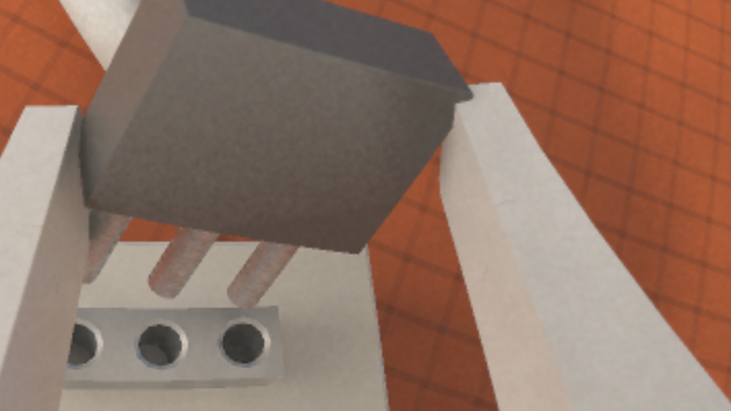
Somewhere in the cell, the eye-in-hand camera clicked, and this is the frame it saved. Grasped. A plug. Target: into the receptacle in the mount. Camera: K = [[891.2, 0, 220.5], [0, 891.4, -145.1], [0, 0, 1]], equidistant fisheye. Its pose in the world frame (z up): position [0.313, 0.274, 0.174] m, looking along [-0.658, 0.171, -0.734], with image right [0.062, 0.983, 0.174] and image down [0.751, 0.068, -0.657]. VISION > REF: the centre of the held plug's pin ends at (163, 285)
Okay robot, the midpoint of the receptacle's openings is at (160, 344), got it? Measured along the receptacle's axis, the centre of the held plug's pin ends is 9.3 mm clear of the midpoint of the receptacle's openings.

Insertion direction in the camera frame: [-0.17, 0.66, 0.73]
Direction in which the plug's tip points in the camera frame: [-0.43, 0.86, 0.29]
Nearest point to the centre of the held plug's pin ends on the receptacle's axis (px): (168, 332)
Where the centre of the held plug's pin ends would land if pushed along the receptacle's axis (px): (156, 300)

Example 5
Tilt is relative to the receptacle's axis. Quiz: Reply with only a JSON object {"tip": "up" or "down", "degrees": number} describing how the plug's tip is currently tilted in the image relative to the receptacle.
{"tip": "down", "degrees": 26.3}

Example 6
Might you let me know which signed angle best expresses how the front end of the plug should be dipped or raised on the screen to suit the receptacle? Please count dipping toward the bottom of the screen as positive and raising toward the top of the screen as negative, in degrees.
-26.3°

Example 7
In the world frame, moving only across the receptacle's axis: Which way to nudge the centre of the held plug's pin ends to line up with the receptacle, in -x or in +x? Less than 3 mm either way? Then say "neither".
+x

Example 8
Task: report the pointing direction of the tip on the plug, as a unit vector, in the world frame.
[0.42, -0.31, -0.85]

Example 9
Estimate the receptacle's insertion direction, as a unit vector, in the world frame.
[0.00, 0.00, -1.00]

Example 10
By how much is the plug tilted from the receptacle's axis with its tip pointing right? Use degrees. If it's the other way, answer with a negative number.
-16.5

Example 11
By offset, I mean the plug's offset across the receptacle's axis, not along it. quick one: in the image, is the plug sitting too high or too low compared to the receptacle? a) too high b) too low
a

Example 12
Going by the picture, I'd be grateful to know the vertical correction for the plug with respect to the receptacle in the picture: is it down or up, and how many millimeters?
Down, 6.7 mm

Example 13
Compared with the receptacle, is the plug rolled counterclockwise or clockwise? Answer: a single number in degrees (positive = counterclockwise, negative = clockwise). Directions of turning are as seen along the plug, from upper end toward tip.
-0.3

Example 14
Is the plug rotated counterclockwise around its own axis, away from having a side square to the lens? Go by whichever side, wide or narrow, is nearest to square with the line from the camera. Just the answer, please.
Yes
